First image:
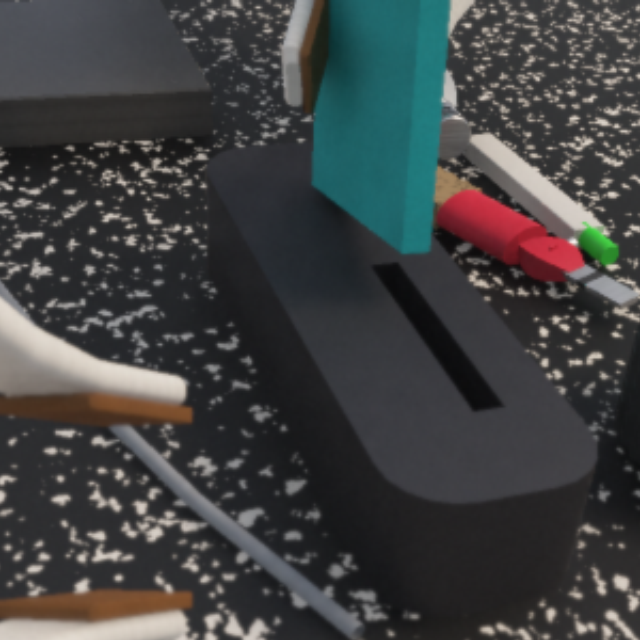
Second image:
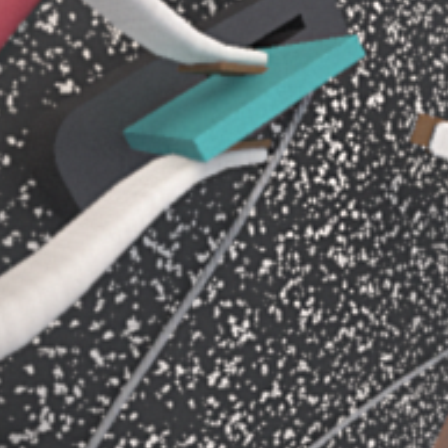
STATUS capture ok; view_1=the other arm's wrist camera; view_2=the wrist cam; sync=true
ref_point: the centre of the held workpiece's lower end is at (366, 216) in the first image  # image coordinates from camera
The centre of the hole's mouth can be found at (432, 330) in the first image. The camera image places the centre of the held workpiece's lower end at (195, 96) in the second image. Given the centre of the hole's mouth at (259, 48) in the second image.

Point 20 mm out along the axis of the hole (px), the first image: (446, 226)
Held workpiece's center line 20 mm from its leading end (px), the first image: (372, 107)
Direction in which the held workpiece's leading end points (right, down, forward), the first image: [-0.06, 0.87, 0.49]
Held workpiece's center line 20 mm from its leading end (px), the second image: (228, 95)
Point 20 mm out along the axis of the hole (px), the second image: (304, 40)
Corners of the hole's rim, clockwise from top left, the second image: (204, 72), (300, 13), (306, 27), (212, 90)
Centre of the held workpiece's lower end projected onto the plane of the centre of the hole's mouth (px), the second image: (186, 97)
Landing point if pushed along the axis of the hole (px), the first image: (364, 239)
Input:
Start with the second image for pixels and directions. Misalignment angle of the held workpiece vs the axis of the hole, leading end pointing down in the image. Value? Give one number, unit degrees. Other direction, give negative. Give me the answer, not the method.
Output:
-1
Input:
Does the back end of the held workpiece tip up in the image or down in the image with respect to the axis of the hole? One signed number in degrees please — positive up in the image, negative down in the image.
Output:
-1
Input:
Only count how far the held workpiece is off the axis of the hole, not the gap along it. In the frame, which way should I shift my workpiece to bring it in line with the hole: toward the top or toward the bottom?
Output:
top
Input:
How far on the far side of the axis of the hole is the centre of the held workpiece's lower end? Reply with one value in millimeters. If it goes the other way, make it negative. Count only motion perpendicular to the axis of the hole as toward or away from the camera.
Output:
-31
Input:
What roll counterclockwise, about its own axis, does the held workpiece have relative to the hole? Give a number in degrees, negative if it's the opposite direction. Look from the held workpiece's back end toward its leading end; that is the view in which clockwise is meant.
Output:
1
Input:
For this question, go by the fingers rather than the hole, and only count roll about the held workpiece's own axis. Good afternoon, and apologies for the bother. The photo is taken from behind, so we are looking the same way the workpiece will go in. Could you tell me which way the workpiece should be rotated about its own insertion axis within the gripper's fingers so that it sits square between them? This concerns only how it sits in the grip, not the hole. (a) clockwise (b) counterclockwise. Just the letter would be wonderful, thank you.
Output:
a
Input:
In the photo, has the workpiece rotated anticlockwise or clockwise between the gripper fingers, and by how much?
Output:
It has rotated 29° anticlockwise between the fingers.
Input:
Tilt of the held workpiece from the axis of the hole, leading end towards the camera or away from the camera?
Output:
Away
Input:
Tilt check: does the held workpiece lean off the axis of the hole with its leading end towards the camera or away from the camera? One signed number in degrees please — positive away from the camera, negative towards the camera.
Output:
12
